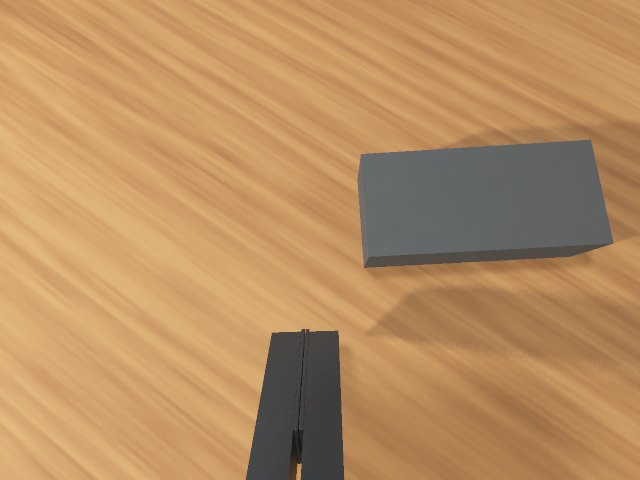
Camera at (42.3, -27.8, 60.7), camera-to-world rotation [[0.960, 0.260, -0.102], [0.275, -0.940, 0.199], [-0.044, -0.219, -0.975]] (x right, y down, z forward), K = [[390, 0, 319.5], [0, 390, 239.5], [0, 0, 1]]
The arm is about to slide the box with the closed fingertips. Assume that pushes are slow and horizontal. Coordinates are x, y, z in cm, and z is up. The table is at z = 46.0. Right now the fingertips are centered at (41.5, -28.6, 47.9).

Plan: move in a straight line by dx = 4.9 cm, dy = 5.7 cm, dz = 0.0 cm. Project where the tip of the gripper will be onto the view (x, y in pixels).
(494, 217)

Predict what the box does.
It slides along with almost no turn.
